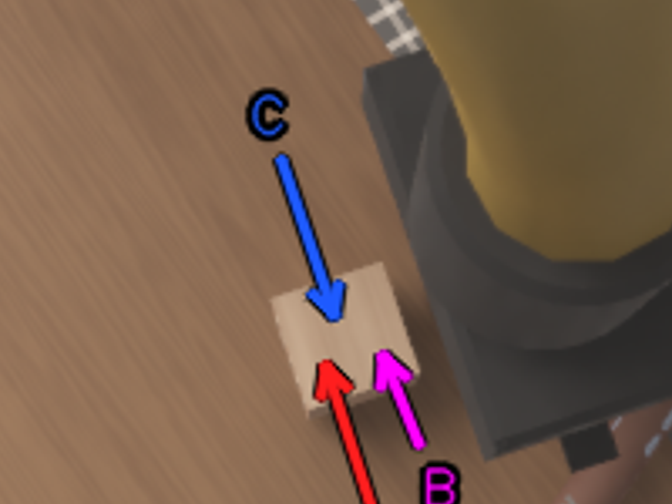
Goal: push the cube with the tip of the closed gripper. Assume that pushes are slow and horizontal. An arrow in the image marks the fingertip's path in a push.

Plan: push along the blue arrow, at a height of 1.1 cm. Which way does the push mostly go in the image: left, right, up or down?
down

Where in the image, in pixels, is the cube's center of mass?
(344, 343)

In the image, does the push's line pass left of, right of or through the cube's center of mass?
Through it

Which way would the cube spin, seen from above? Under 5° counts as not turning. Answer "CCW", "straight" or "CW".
straight
